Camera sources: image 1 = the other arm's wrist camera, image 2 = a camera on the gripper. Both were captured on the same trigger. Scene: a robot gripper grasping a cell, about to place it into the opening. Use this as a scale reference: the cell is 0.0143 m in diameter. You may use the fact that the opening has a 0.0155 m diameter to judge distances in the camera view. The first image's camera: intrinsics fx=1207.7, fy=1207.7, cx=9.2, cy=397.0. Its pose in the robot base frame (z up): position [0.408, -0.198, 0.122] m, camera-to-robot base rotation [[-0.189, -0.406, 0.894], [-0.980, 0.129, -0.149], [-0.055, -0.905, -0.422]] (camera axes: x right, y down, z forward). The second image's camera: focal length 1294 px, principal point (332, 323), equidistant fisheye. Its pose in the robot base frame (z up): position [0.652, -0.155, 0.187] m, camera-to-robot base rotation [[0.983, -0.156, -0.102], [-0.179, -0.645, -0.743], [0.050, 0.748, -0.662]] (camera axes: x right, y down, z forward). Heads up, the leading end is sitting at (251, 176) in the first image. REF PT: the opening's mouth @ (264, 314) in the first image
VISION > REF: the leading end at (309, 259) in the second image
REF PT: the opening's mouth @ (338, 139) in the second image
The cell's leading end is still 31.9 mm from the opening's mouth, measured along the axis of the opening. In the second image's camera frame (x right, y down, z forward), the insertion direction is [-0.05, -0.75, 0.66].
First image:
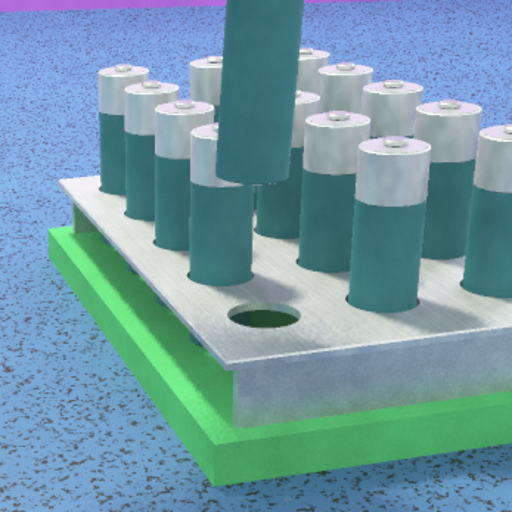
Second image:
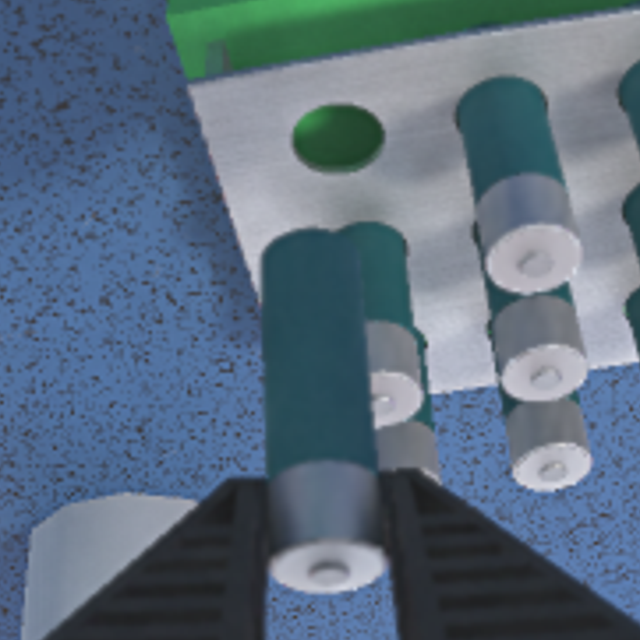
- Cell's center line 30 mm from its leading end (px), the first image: (263, 19)
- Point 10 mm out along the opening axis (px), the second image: (341, 180)
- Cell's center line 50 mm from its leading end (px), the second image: (328, 568)
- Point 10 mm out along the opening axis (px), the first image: (265, 270)

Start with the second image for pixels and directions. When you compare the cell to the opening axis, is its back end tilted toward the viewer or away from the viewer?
Away

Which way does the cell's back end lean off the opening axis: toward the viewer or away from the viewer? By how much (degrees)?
Away, 3°
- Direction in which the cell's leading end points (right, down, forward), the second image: [-0.06, -0.78, 0.62]
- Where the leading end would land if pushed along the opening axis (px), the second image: (302, 118)
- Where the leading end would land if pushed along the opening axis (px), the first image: (246, 326)

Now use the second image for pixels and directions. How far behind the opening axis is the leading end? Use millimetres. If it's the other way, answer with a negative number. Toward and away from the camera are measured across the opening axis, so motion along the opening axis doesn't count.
-5

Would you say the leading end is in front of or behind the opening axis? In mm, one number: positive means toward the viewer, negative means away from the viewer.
5
